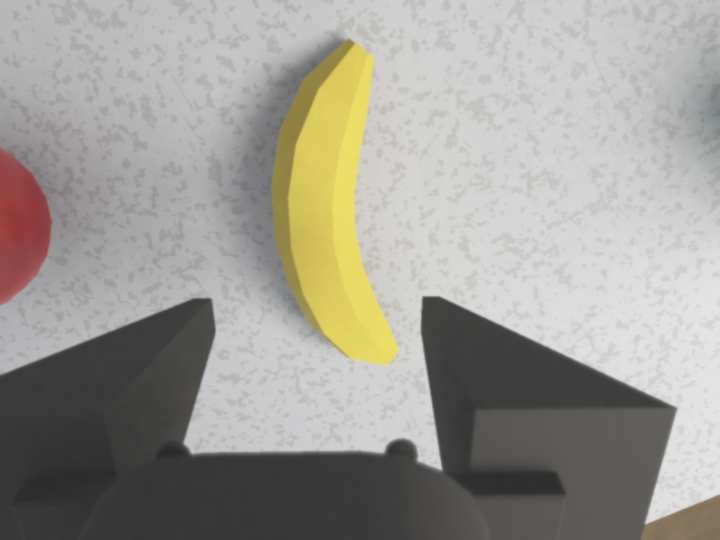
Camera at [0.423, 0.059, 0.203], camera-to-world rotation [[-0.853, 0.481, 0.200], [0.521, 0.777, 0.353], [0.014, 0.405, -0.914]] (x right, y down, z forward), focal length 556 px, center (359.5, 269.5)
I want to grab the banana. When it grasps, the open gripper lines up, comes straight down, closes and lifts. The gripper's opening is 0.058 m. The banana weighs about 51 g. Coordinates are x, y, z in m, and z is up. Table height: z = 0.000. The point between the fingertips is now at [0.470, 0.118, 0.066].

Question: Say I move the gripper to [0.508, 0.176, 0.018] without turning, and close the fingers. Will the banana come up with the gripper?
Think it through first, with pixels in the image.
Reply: Open fingertips: [252, 409] and [395, 407]
Their height above the table: 0.018 m
Way in: clear.
Between the pads: nothing. They close 0.017 m to the side of it.
Answer: No.
